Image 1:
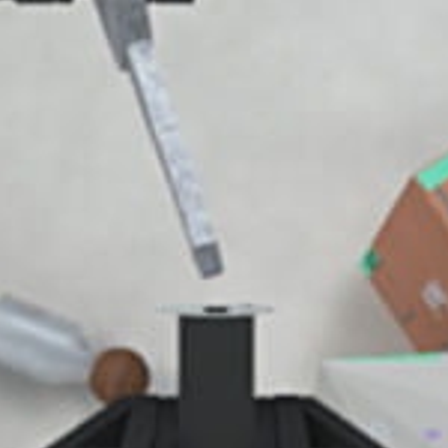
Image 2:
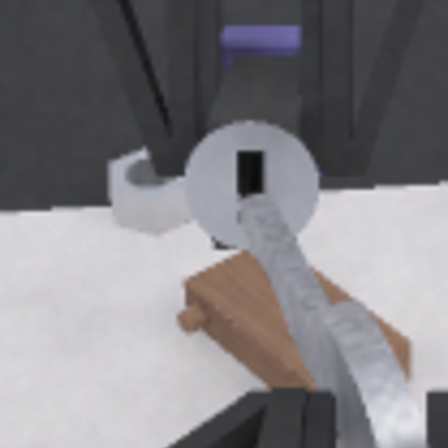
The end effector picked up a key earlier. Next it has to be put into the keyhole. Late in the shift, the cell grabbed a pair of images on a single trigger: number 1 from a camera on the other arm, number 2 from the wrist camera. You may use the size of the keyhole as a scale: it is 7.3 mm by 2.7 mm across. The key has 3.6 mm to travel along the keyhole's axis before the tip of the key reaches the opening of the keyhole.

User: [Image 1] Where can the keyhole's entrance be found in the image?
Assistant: (216, 309)

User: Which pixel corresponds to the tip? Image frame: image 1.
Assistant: (212, 275)

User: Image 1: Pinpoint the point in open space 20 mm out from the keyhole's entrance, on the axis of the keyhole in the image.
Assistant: (216, 122)

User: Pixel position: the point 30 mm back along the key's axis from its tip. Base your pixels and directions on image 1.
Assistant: (126, 23)

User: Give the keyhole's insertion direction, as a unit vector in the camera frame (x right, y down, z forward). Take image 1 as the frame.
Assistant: [0.00, 0.99, 0.12]

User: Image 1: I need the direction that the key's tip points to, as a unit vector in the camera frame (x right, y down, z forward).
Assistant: [0.32, 0.94, -0.09]

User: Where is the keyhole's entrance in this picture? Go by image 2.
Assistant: (251, 187)

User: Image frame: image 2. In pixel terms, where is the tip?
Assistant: (253, 211)

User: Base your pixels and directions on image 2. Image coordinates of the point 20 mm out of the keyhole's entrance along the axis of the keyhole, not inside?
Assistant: (232, 261)

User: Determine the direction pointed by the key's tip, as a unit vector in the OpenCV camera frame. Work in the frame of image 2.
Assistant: [-0.30, -0.53, 0.79]

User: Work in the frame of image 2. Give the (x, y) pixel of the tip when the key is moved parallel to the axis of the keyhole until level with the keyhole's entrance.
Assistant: (256, 198)

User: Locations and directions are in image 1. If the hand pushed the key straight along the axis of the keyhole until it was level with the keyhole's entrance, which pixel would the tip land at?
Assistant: (212, 308)

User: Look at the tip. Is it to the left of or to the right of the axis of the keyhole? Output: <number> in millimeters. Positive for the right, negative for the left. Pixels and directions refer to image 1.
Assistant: -0.4

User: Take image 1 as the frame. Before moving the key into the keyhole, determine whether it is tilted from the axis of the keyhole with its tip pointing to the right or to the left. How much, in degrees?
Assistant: Right, 19 deg

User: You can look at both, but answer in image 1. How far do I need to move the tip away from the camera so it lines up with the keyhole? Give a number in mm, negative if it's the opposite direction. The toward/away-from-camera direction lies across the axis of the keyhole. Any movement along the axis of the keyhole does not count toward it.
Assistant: -1.2

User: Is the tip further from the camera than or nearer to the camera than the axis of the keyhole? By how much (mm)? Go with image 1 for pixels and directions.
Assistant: Further, 1.2 mm

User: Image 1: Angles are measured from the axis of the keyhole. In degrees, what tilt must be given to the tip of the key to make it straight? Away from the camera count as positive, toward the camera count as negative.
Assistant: +12°

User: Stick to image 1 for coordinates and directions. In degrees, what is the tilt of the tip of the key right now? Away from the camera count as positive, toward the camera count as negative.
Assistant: -12°
